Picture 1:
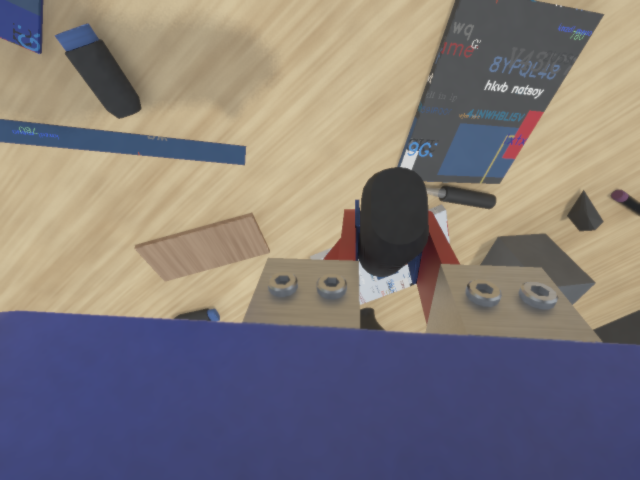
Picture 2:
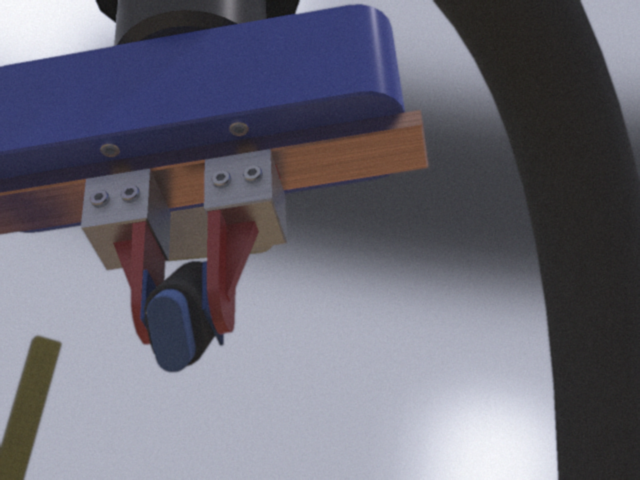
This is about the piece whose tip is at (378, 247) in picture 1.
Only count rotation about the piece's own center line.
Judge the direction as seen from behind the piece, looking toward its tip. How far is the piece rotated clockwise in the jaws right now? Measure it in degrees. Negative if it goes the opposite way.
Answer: 0.0
